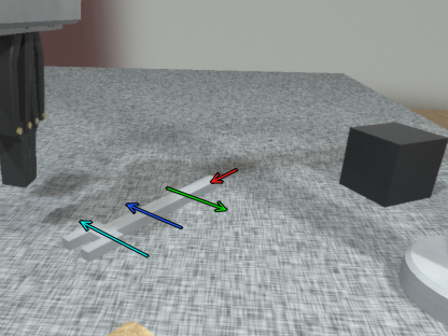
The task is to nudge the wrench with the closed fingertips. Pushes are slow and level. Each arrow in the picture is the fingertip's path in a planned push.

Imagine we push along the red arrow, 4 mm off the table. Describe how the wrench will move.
It slides along with almost no turn.
